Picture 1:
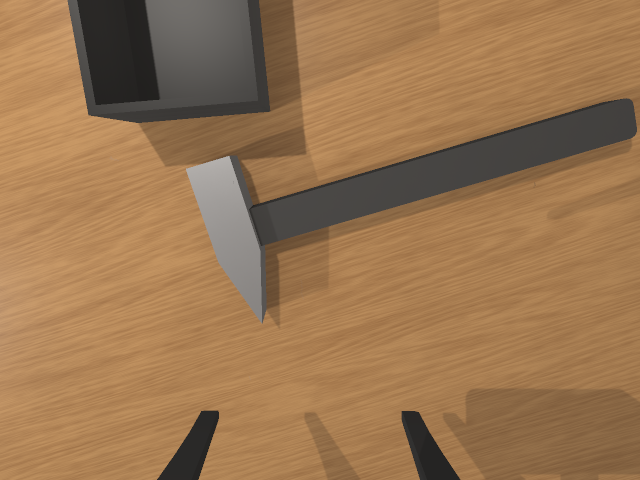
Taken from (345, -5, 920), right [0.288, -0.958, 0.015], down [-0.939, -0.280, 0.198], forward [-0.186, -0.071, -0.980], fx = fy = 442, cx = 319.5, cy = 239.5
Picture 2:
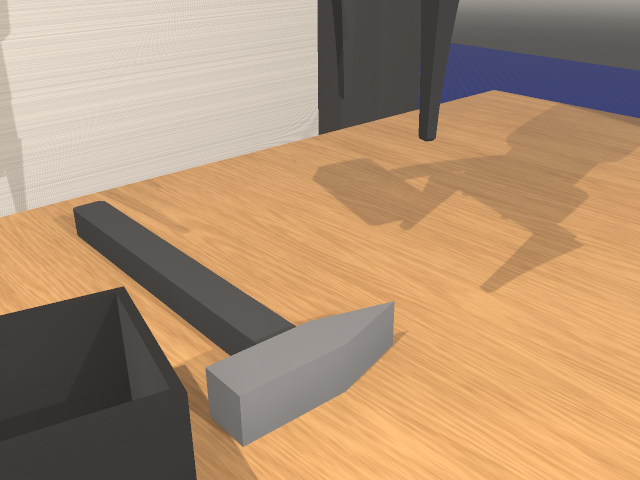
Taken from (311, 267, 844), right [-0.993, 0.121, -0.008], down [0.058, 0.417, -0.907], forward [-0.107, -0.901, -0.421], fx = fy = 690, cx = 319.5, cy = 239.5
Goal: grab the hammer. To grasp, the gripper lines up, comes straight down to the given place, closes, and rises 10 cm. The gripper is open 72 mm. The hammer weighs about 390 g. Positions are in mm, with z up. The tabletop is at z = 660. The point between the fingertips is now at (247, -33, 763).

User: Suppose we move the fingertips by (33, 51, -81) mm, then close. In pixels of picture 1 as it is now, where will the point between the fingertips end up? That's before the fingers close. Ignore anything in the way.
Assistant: (240, 253)

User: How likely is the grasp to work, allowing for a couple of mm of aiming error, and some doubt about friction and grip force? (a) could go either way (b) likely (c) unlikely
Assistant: a

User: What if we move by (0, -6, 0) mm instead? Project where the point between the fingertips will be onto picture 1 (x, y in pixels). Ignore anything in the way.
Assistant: (325, 418)

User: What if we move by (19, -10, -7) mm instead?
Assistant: (347, 369)

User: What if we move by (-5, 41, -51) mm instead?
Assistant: (229, 343)

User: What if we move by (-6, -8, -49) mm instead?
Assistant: (323, 372)

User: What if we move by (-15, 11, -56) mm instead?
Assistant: (282, 371)

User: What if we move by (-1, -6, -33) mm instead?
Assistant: (323, 378)
